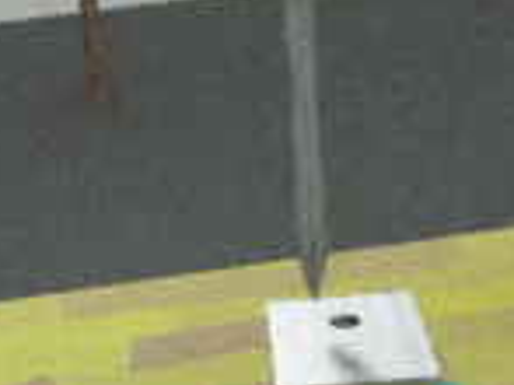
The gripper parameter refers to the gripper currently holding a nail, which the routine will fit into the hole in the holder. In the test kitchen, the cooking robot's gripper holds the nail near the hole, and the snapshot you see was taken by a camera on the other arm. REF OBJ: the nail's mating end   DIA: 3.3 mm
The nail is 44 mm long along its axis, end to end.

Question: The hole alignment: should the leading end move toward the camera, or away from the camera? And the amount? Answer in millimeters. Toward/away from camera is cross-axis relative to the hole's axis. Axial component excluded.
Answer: 1.2 mm away
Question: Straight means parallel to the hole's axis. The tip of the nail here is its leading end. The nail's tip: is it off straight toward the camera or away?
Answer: Toward, by 23°.
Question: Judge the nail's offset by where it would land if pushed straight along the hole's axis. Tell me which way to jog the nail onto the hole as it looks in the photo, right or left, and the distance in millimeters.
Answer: Right, 3.1 millimeters
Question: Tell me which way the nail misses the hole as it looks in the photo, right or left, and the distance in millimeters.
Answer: Left, 3.1 millimeters
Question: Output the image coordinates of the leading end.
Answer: x=315, y=302
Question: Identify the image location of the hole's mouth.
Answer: x=344, y=321
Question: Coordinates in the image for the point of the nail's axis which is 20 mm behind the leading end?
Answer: x=305, y=119
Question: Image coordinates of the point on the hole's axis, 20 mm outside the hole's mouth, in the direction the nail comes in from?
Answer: x=334, y=150
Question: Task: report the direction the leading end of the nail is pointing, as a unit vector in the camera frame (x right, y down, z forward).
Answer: [0.05, 1.00, -0.01]
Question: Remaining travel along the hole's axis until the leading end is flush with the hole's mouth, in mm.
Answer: 3.0 mm
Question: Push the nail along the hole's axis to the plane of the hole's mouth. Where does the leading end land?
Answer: x=316, y=327
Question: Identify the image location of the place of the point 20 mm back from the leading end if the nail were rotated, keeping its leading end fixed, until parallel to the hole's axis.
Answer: x=303, y=128
